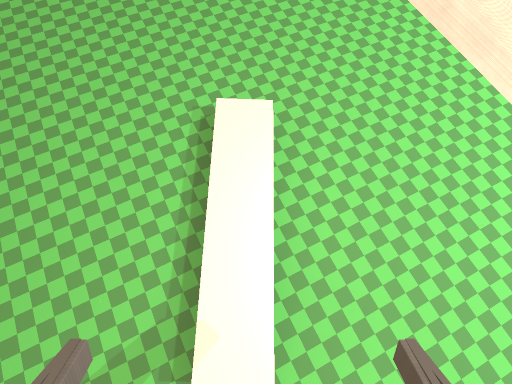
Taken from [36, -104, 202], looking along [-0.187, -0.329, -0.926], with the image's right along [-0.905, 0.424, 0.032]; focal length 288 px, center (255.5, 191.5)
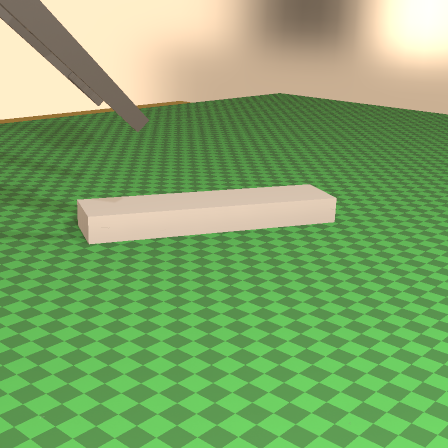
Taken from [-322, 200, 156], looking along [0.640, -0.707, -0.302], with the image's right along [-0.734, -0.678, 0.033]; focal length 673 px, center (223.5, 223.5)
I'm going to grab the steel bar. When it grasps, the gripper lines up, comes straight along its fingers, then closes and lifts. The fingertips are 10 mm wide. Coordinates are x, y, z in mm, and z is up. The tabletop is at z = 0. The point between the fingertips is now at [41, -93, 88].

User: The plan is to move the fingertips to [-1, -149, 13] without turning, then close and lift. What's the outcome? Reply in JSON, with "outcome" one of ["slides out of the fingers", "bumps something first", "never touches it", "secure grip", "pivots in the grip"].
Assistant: {"outcome": "secure grip"}

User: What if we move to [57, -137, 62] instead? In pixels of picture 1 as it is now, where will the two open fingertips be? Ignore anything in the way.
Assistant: [62, 262] and [289, 264]

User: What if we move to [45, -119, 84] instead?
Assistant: [70, 282] and [345, 283]
